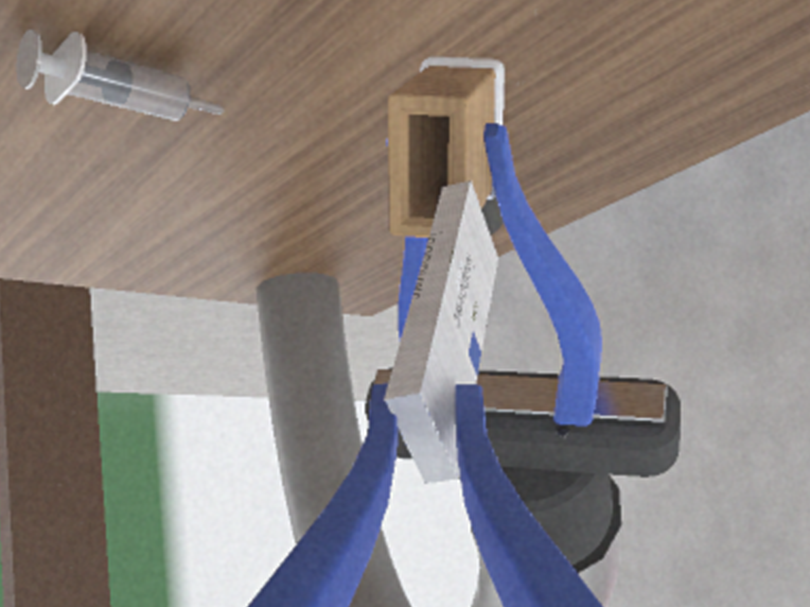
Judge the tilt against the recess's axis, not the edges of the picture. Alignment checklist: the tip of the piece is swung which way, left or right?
left
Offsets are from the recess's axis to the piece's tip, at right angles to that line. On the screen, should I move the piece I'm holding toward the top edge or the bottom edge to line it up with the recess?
top
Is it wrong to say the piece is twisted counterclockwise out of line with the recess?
No
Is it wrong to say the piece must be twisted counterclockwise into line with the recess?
Yes
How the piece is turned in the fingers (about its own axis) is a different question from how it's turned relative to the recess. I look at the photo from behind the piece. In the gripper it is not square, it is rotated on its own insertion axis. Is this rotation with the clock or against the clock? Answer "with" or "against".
against
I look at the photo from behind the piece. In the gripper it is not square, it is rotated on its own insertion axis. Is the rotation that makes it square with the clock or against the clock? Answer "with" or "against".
with
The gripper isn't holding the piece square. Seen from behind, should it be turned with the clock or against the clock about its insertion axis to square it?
It should be turned with the clock.
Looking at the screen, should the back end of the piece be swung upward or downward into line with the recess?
upward
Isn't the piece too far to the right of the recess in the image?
Yes
